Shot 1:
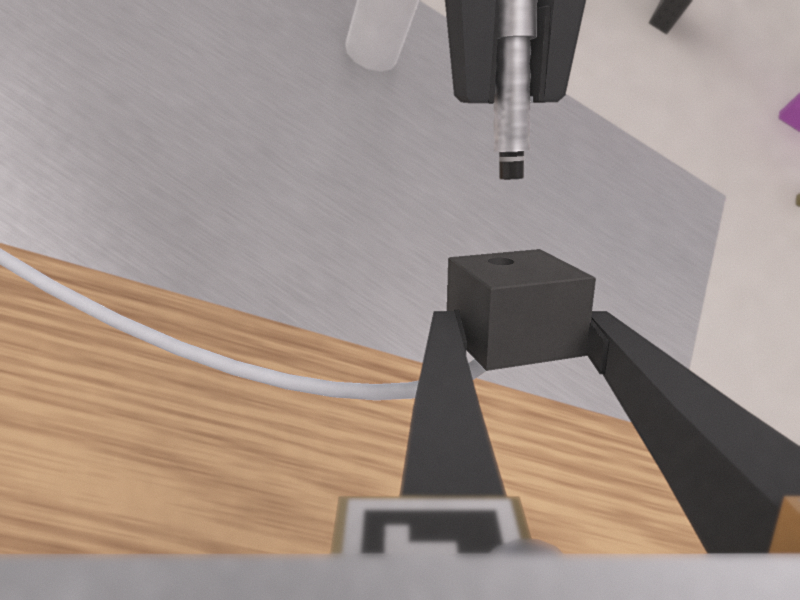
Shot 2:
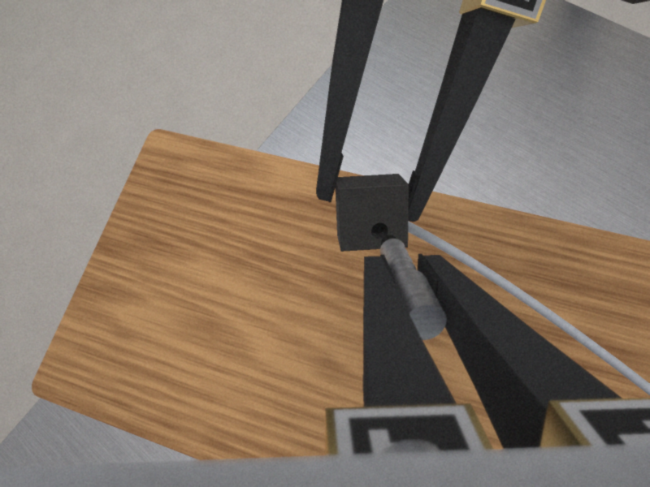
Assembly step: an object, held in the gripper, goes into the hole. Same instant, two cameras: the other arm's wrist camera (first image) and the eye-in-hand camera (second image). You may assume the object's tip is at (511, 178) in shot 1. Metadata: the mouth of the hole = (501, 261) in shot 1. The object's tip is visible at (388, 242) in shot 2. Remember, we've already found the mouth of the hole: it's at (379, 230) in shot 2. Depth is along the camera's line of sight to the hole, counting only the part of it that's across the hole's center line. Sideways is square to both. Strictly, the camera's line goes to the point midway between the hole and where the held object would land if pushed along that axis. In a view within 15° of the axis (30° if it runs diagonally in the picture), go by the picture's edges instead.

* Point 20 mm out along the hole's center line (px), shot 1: (507, 158)
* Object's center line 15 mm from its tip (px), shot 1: (511, 93)
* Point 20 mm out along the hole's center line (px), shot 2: (391, 254)
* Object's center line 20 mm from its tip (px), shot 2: (405, 277)
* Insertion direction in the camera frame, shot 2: [-0.05, -0.34, 0.94]
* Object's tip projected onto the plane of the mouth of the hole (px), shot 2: (379, 224)
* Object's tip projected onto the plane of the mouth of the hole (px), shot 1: (506, 264)
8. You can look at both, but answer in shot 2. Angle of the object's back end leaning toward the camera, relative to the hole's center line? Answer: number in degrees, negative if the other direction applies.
-5
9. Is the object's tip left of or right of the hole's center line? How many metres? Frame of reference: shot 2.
0.0009 m right
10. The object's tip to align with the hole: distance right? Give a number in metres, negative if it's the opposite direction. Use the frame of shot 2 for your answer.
-0.0009
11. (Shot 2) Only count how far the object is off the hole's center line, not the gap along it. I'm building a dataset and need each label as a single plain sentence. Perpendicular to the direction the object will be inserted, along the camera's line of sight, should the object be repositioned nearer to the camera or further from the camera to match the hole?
It should be repositioned further from the camera.
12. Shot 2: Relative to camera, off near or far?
Near
